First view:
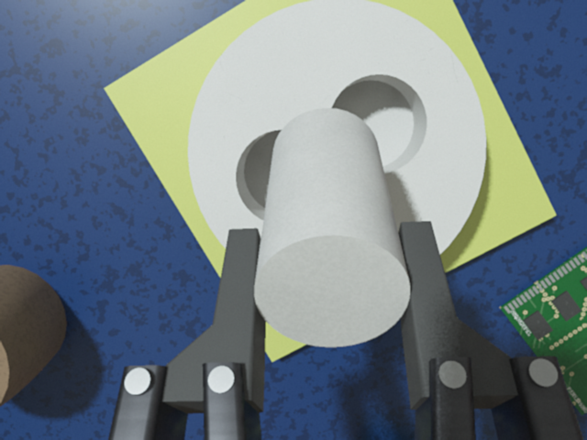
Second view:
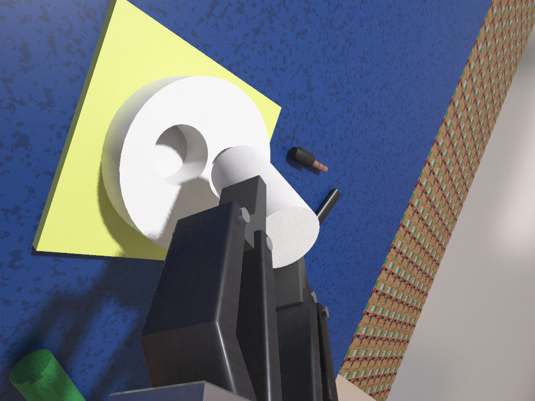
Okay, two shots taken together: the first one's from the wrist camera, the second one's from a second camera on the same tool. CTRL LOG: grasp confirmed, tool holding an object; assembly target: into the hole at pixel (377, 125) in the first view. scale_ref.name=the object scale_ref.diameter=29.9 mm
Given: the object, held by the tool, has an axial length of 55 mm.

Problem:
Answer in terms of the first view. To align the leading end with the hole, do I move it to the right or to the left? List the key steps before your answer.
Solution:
Leading end at (325, 157), hole at (377, 125)
Gap along the axis ≈ 29.4 mm
Pushed straight in, it lands at (323, 152)
Its miss has a component of 53.7 px to the left
Scale that way ≈ 2.96 px/mm
Offset = 53.7 / 2.96 = 18.1 mm
=> right

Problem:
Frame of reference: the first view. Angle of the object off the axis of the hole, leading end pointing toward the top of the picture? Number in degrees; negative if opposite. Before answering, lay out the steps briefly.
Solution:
Leading end at (325, 157)
50 mm back along its center line: (330, 279)
If it were straight, that would be at (334, 175)
The difference has a component of 109.5 px toward the bottom of the picture
At about 5.1 px/mm, that's 109.5 / 5.1 = 21.5 mm
Its rear end leans asin(21.5 / 50) = 25° that way, so its leading end points toward the top of the picture
=> +25

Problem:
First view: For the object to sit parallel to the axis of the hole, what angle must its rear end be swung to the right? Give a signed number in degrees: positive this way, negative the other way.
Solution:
0

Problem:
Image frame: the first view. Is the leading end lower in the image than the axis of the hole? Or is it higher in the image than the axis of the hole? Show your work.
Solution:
Leading end at (325, 157), hole at (377, 125)
Gap along the axis ≈ 29.4 mm
Pushed straight in, it lands at (323, 152)
Its miss has a component of 27.1 px toward the bottom of the picture
Scale that way ≈ 2.99 px/mm
Offset = 27.1 / 2.99 = 9.1 mm
=> lower
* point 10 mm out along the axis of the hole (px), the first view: (381, 125)
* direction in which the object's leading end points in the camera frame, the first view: [0.03, -0.59, 0.81]
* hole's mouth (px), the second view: (231, 173)
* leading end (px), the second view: (239, 172)
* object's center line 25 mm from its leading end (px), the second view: (257, 198)
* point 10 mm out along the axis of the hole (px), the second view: (241, 177)
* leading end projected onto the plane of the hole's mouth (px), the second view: (206, 162)

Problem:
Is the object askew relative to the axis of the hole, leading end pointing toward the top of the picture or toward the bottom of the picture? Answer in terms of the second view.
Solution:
up

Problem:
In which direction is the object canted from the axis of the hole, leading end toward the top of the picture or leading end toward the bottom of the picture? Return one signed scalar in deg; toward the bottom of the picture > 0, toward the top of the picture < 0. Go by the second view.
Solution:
-21
